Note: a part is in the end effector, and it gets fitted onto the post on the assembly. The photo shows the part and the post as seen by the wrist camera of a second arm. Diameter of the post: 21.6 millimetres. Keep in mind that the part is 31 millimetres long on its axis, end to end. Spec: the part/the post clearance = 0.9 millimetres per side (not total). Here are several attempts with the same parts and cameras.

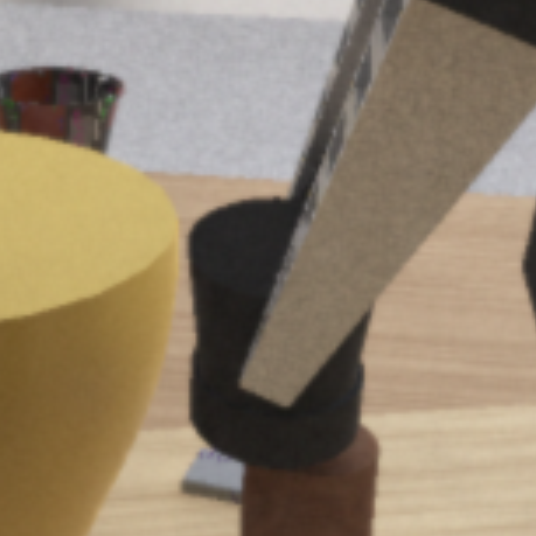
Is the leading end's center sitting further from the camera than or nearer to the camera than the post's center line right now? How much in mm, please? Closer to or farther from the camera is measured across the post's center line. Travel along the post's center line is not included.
3.9 mm nearer
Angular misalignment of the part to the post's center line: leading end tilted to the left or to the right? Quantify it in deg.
0.7° left
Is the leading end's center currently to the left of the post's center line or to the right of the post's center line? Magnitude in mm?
6.2 mm left
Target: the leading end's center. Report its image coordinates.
(273, 415)
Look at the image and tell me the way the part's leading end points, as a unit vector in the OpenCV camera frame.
[0.01, 0.88, 0.48]

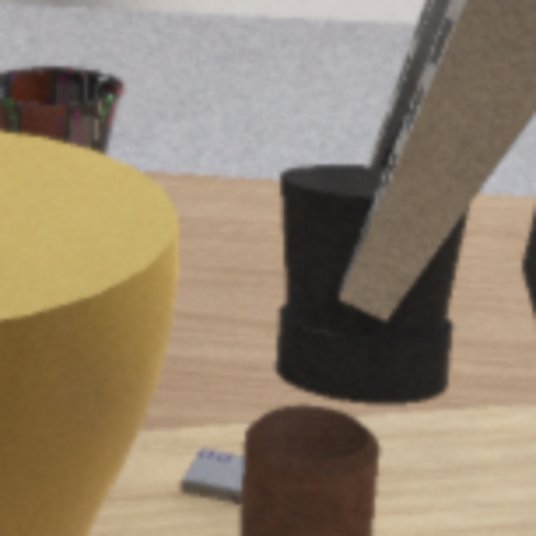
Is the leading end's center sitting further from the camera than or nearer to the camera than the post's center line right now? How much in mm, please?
0.2 mm nearer
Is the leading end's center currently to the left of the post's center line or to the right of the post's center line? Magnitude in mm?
6.9 mm right
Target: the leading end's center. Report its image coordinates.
(360, 377)
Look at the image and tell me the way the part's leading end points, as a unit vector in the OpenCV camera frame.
[-0.04, 0.98, 0.17]

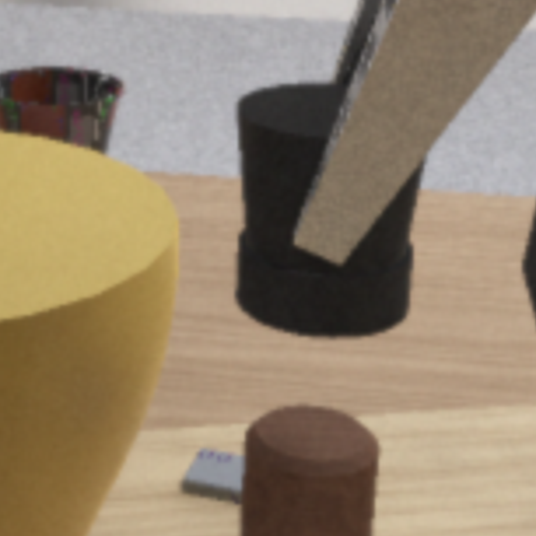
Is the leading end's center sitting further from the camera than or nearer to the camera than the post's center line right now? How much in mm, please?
0.0 mm
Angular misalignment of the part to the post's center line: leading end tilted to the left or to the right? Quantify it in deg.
0.0°
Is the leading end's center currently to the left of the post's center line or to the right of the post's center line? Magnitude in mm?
0.0 mm
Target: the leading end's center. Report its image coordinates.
(321, 302)
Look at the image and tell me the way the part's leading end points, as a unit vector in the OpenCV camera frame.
[-0.01, 0.95, 0.33]

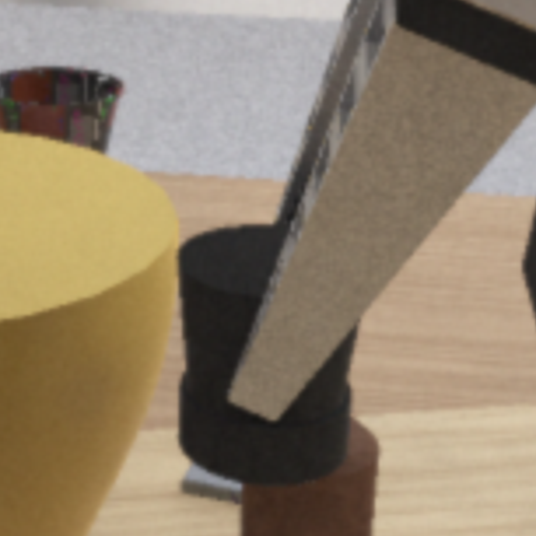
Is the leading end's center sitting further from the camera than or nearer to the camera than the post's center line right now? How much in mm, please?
5.5 mm nearer
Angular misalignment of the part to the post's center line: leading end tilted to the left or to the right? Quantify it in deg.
0.0°
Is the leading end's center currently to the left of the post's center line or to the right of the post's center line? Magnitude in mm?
7.7 mm left
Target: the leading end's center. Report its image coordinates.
(262, 443)
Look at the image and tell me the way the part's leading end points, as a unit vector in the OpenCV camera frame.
[-0.01, 0.95, 0.33]

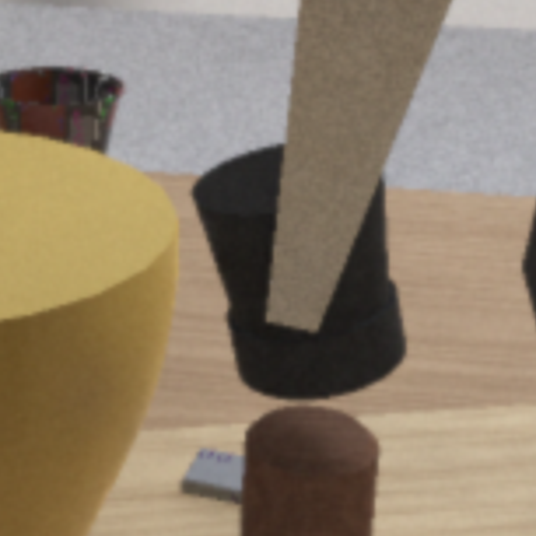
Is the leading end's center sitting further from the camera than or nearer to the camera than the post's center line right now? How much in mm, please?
0.0 mm
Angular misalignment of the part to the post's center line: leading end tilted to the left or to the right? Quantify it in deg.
13.2° right
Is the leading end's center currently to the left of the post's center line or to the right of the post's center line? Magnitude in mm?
0.7 mm right
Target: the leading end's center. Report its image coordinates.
(321, 358)
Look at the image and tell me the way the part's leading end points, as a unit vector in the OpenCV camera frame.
[0.22, 0.92, 0.32]

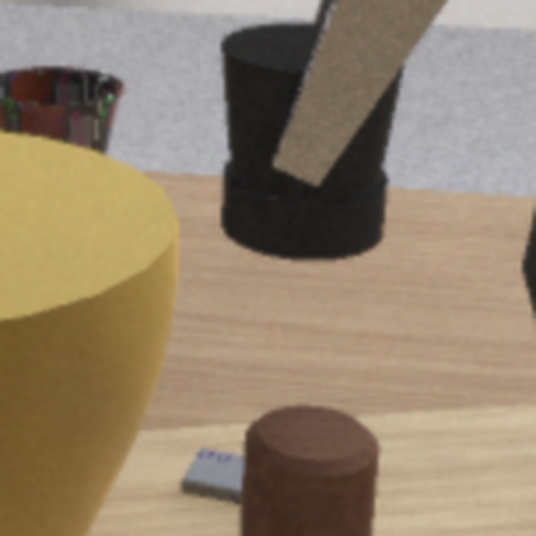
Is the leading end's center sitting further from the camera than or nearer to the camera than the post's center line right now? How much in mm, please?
17.7 mm further
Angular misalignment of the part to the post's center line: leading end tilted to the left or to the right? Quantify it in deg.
0.1° left
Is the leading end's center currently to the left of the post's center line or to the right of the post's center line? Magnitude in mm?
3.9 mm left
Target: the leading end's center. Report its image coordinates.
(301, 229)
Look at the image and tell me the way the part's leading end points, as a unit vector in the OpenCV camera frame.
[-0.01, 0.94, 0.35]

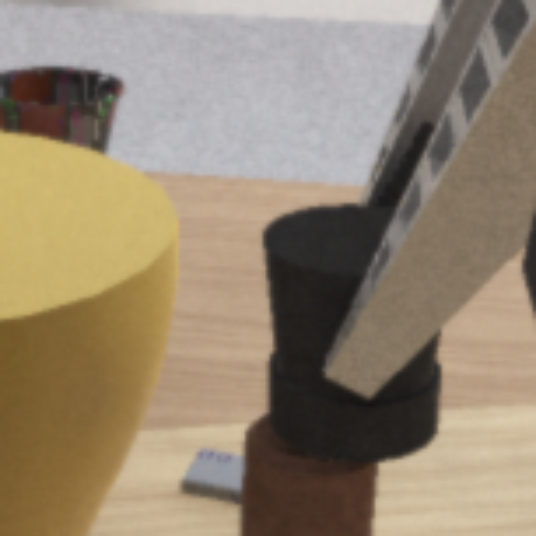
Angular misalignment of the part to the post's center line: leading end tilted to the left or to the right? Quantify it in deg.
2.1° right
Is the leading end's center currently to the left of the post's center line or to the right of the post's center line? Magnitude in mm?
6.1 mm right
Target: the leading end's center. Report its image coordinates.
(352, 420)
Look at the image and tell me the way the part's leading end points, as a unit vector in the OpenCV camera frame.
[0.03, 0.94, 0.33]

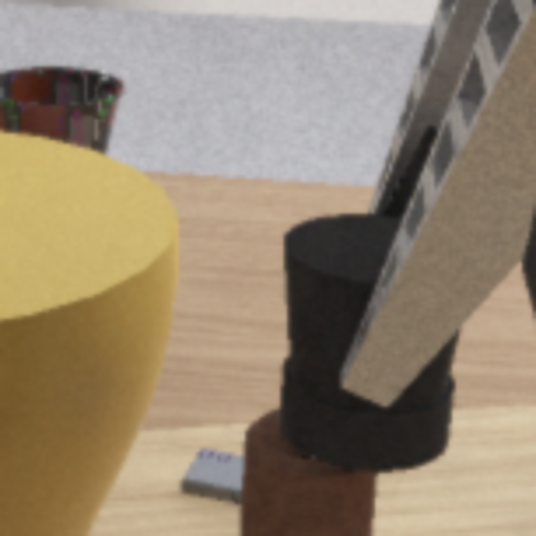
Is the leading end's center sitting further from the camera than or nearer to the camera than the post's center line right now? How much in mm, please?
0.2 mm nearer
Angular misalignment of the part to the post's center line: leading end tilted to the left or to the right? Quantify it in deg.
0.4° left
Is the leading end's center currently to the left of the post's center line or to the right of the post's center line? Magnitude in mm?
7.9 mm right
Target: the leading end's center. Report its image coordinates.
(362, 430)
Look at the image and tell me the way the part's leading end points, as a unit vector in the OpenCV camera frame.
[-0.02, 0.95, 0.32]
